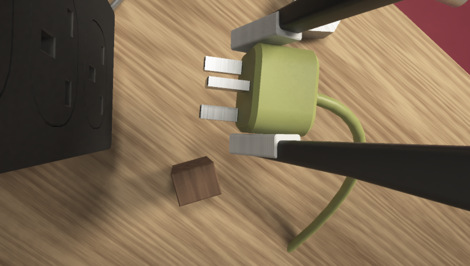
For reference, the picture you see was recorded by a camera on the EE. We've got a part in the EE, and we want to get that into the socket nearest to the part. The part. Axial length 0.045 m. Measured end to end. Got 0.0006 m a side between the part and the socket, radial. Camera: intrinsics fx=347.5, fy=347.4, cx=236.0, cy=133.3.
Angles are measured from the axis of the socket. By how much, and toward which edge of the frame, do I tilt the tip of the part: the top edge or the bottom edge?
4° toward the bottom edge

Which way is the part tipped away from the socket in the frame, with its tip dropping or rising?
rising

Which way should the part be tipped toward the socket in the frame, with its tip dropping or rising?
dropping

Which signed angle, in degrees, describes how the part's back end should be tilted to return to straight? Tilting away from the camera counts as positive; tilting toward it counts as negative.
-2°

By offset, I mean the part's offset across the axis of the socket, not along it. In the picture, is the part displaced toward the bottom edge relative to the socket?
Yes
